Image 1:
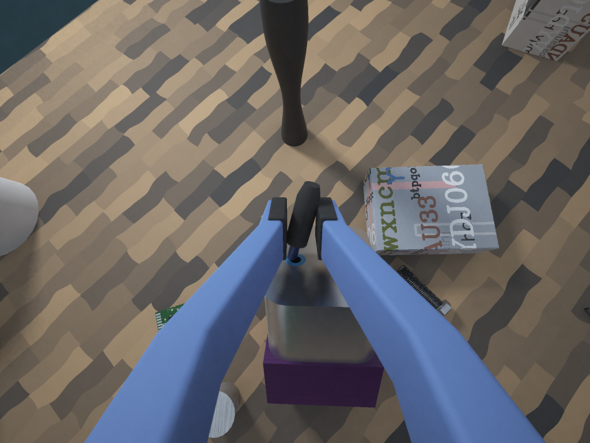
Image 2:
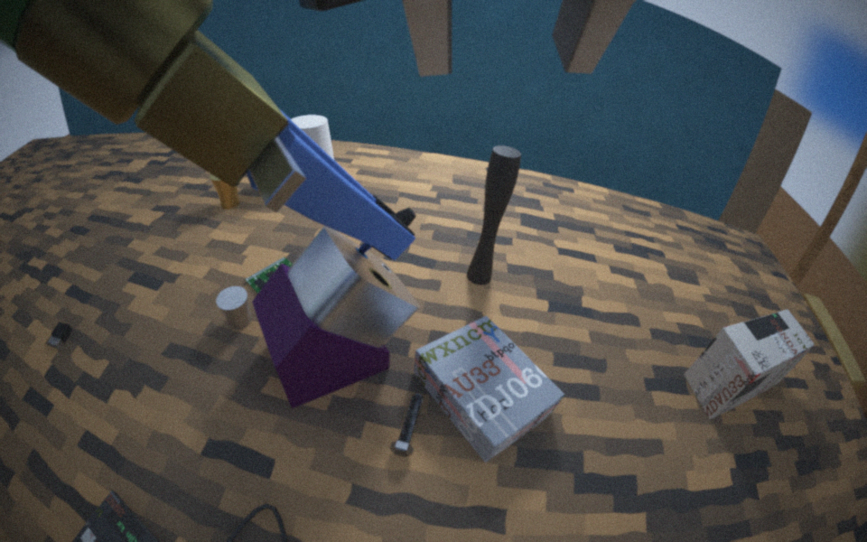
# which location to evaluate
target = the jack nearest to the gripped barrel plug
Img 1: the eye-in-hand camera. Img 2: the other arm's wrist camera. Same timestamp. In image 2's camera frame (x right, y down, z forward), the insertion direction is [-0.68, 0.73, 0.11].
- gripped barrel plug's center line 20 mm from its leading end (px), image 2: (384, 233)
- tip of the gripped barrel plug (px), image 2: (361, 250)
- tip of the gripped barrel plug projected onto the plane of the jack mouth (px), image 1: (291, 259)
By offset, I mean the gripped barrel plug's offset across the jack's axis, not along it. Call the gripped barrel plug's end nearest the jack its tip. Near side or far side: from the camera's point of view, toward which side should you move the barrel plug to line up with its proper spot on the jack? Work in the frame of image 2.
Near side
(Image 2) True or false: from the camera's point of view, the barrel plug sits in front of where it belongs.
False
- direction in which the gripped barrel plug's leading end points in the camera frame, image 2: [-0.80, 0.55, 0.23]
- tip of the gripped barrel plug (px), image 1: (291, 258)
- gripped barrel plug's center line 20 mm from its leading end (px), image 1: (300, 227)
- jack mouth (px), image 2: (361, 253)
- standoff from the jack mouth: 1 mm
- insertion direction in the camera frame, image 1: [0.01, 0.88, 0.48]
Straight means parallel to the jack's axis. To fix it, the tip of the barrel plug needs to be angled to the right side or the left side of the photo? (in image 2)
It needs to be angled to the right side.
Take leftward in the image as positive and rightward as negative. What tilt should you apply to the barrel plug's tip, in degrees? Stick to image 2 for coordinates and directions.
-11°
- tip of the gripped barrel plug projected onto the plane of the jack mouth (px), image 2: (360, 251)
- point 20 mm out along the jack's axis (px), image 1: (295, 227)
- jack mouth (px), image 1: (295, 259)
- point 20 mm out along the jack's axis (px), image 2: (381, 230)
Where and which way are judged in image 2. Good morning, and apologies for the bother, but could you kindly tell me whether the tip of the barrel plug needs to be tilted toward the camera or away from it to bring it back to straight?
Toward
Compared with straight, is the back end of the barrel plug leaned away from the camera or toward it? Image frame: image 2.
Toward the camera
